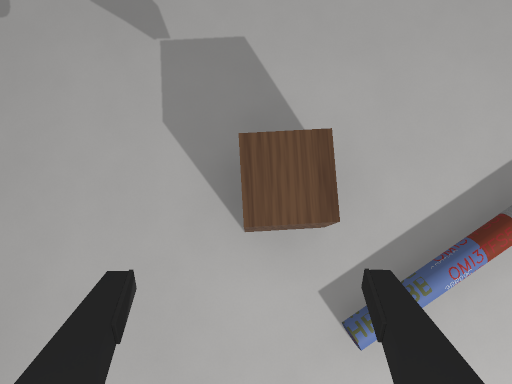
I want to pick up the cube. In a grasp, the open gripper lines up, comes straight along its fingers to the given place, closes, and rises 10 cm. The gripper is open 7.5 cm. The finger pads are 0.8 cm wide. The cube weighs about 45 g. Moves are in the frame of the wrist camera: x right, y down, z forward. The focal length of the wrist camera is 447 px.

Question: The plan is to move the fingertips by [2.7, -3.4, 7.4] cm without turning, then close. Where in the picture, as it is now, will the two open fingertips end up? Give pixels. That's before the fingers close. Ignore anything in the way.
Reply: [231, 180] and [382, 180]

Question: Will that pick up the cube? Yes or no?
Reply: Yes

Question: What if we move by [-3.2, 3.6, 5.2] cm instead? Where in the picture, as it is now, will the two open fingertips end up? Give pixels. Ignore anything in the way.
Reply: [94, 337] and [263, 335]

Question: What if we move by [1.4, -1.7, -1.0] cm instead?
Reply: [171, 229] and [413, 228]

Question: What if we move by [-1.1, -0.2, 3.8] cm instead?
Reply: [134, 256] and [315, 255]

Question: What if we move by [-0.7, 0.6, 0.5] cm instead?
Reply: [117, 295] and [337, 293]

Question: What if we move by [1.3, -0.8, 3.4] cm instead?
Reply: [190, 241] and [375, 241]
